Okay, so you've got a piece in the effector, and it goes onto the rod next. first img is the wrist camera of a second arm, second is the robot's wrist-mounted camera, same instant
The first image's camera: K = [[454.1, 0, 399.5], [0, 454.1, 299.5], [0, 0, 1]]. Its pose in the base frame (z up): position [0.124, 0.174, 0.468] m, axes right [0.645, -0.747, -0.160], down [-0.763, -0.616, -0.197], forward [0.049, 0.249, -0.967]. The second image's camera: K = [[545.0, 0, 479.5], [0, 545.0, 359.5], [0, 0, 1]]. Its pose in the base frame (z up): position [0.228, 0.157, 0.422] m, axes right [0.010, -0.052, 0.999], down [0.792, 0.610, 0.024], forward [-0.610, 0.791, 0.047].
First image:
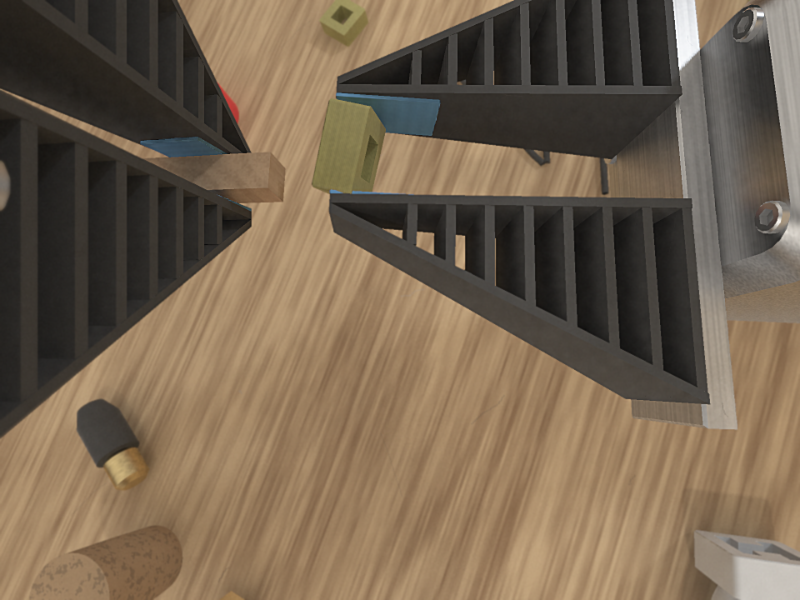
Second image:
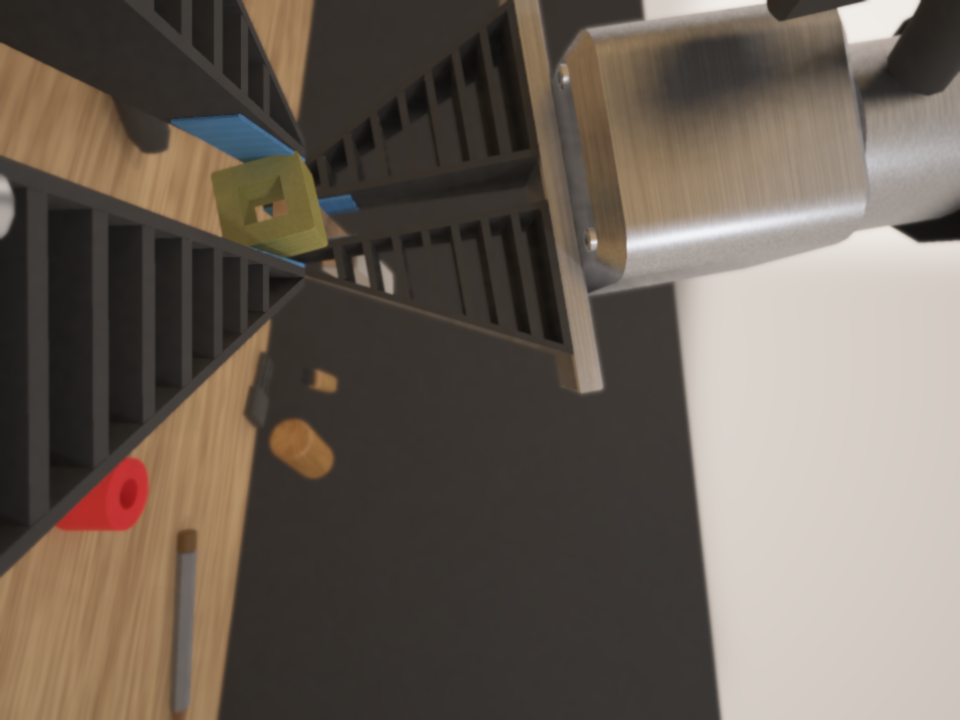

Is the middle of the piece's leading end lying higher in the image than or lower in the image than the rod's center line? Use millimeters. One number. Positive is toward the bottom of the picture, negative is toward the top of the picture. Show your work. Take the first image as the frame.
Leading end at [332, 151], rod at [277, 177]
Gap along the axis ≈ 11.9 mm
Pushed straight on, it lands at [275, 154]
Its miss has a component of 23.1 px toward the top of the picture
Scale that way ≈ 5.13 px/mm
Offset = 23.1 / 5.13 = 4.5 mm
Answer: -4.5
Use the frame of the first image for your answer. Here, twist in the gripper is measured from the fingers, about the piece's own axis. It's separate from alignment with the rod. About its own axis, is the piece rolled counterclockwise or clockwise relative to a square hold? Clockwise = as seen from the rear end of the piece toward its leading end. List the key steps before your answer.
Across its leading end, its midline runs from [324, 192] to [341, 110]
Square in the fingers, that would run from [320, 188] to [343, 115]
So it's rolled about 17° counterclockwise
Answer: Counterclockwise
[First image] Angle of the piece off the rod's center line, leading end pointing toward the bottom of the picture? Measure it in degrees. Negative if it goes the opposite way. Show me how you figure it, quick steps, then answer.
Leading end at [332, 151]
10 mm back along its center line: [380, 162]
If it were straight, that would be at [381, 149]
The difference has a component of 13.0 px toward the bottom of the picture
At about 5.34 px/mm, that's 13.0 / 5.34 = 2.4 mm
Its rear end leans asin(2.4 / 10) = 14° that way, so its leading end points toward the top of the picture
Answer: -14
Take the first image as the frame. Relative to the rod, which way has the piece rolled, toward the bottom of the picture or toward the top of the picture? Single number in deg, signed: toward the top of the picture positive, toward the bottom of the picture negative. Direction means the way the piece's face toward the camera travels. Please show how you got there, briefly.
Across its leading end, its midline runs from [324, 192] to [341, 110]
Matched to the rod, that would run from [321, 189] to [343, 115]
So it's rolled about 15° toward the bottom of the picture
Answer: -15
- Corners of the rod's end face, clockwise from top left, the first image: [270, 151], [285, 168], [283, 201], [267, 187]
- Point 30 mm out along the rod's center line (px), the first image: [422, 171]
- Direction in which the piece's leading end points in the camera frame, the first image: [-0.96, -0.25, 0.12]
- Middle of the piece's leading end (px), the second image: [279, 220]
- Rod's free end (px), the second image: [290, 212]
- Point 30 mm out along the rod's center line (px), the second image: [232, 165]
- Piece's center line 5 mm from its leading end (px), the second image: [268, 207]
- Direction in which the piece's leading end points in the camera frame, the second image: [0.04, 0.21, 0.98]
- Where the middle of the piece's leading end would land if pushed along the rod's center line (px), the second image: [297, 233]
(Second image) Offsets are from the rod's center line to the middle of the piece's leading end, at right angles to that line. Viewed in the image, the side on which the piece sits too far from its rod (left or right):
Right
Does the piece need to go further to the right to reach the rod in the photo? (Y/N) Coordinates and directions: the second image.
N
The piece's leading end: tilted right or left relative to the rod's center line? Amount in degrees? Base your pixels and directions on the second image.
Right, 4°
